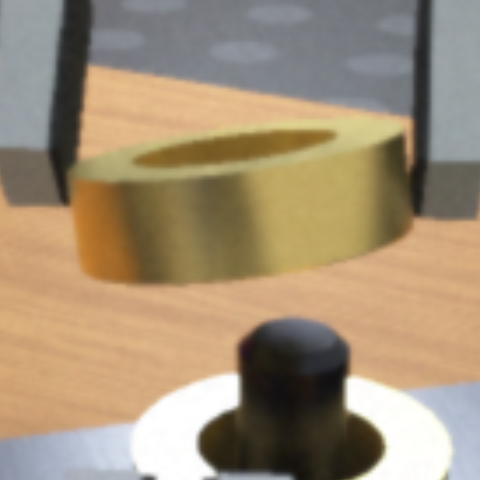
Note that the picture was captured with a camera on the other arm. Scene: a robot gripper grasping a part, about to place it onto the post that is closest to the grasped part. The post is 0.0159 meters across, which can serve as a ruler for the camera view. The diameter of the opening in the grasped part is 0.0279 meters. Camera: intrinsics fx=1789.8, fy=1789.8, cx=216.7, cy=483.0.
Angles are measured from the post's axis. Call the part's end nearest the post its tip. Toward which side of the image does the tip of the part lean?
Right
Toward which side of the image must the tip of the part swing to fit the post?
Left
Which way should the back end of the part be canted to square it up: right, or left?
It should be canted right.
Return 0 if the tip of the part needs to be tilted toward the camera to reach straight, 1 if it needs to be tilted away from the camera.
1
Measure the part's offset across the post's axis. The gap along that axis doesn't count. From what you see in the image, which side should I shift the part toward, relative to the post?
The right
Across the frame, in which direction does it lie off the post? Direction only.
left
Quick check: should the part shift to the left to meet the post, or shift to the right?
It should shift to the right.
